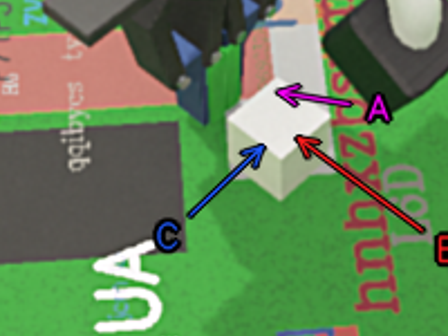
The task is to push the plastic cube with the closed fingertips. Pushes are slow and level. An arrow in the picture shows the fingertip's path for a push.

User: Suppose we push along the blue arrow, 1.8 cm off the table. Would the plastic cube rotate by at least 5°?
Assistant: No.
